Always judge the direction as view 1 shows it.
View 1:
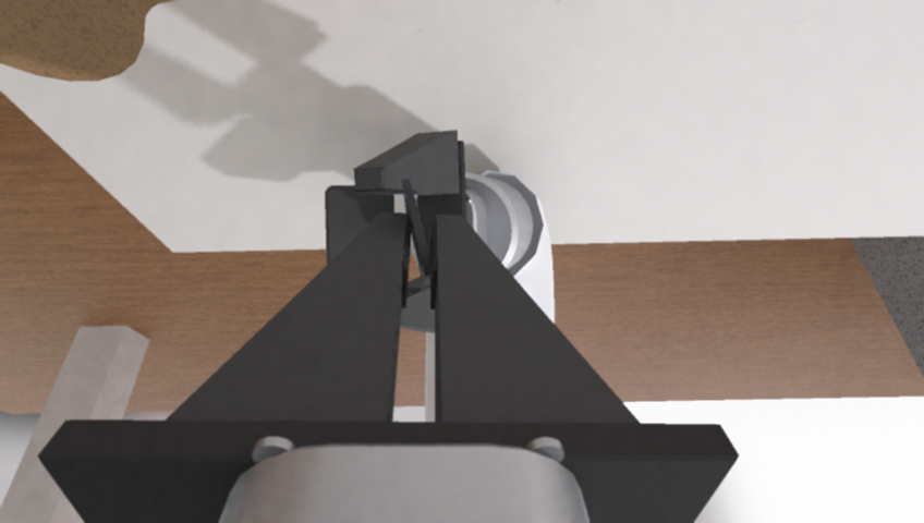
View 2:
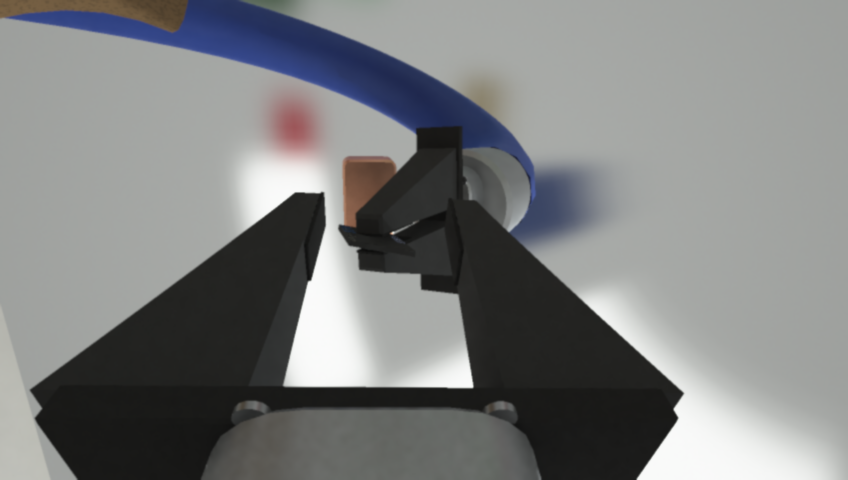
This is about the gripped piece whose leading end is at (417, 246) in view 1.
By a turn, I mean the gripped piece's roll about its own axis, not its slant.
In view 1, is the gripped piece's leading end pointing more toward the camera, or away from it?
away
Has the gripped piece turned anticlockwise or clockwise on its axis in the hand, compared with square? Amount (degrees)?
anticlockwise, 16°
